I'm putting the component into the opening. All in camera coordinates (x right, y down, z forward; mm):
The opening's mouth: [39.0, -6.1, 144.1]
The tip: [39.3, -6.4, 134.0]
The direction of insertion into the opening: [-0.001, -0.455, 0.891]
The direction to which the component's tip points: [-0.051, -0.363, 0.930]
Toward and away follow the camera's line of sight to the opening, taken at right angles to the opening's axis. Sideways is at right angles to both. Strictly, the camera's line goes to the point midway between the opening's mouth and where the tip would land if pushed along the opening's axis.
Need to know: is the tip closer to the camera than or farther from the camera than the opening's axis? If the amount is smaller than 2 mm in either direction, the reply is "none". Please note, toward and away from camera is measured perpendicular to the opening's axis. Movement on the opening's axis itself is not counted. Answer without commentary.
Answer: closer
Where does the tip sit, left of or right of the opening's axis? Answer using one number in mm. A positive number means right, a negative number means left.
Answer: 3.0
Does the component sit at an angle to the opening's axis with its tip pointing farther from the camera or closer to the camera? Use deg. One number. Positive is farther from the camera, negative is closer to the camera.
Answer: 3
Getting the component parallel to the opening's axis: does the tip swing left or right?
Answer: right
